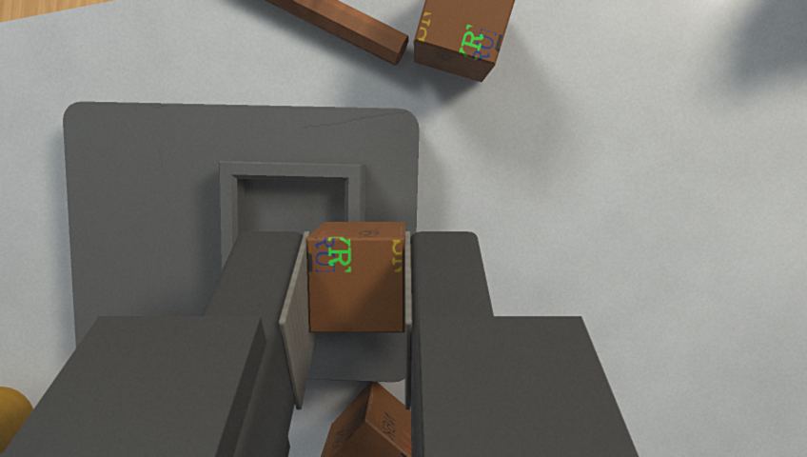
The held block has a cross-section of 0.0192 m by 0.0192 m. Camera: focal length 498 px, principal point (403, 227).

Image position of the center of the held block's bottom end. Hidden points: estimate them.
(365, 260)
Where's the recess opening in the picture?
(289, 234)
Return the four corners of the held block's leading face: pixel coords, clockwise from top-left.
(326, 223), (402, 223), (402, 296), (328, 296)
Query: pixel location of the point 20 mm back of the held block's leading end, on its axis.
(357, 281)
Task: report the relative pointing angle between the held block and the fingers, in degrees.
26°
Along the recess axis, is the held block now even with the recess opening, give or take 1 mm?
yes
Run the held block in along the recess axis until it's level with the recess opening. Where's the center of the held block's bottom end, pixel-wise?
(365, 260)
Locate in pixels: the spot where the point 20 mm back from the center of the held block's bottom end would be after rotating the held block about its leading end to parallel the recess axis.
(355, 278)
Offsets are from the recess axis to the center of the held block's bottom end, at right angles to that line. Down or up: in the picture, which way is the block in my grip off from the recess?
down
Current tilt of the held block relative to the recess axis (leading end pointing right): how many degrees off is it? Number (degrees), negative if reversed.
-1
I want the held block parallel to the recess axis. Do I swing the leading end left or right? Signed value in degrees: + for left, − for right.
-1
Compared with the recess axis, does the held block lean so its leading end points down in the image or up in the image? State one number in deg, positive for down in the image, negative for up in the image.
-1
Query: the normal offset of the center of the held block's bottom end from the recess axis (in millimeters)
19.4 mm
